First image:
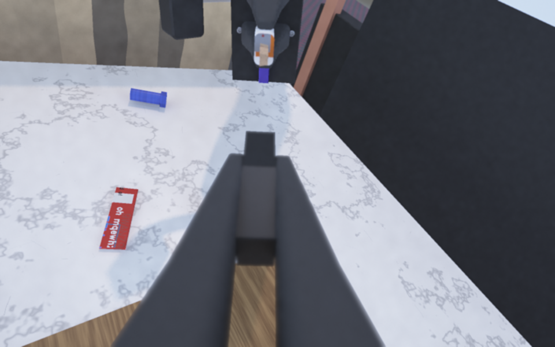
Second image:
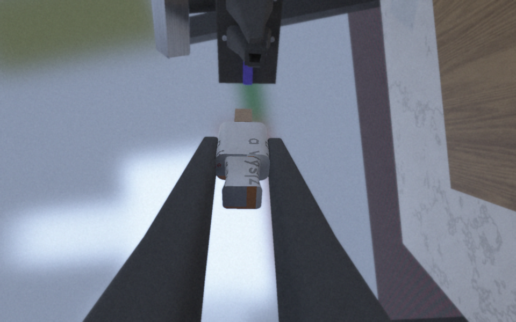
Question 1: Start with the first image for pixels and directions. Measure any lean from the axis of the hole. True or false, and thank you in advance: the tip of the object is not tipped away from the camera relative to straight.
True
